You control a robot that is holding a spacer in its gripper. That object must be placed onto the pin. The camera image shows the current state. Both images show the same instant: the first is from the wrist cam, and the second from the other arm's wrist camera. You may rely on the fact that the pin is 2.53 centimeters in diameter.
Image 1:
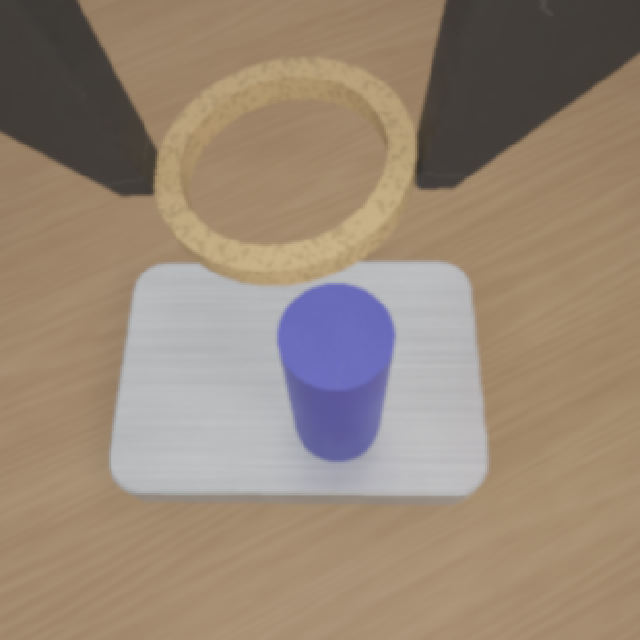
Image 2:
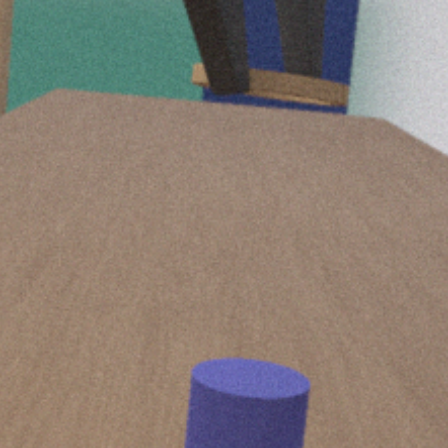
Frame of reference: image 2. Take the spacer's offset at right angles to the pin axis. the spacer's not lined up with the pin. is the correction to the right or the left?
to the right
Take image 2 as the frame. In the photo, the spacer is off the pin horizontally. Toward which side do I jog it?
The right side
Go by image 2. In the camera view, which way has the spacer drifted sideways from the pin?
To the left
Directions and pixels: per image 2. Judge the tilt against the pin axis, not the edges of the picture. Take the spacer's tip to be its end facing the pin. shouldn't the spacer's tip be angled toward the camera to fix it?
no
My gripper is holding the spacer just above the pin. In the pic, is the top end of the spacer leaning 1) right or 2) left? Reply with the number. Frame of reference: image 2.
1
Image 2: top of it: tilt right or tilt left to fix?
left
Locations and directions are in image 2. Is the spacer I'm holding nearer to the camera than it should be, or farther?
It's farther than it should be.
